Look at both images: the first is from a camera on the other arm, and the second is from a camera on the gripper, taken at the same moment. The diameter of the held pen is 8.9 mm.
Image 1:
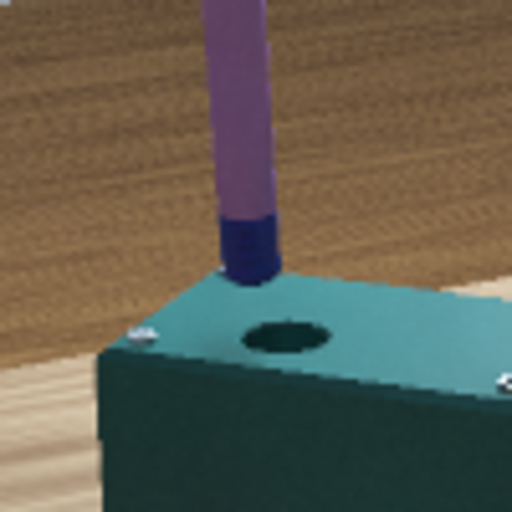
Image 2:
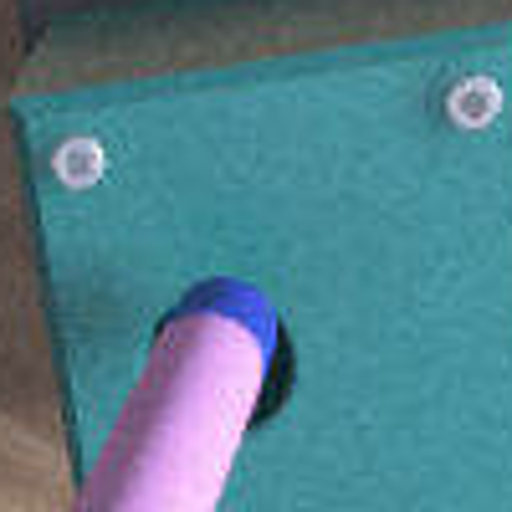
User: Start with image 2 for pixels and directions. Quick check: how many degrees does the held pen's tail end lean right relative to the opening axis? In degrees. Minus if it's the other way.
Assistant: -5

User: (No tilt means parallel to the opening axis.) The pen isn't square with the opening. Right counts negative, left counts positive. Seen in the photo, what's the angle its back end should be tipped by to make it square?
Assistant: -5°

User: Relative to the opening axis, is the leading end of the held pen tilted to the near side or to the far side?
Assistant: Near side

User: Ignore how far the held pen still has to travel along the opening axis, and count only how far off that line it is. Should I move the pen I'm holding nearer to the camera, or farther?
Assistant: I should move it farther.
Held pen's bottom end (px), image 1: (252, 277)
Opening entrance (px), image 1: (284, 337)
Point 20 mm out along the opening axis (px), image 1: (282, 208)
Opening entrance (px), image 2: (216, 367)
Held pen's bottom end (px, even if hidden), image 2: (225, 325)
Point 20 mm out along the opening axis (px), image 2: (205, 445)
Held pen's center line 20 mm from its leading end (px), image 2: (189, 407)
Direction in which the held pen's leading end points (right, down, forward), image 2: [0.20, -0.49, 0.85]
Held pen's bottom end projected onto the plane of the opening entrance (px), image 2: (228, 297)
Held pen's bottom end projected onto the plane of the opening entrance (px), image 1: (253, 328)
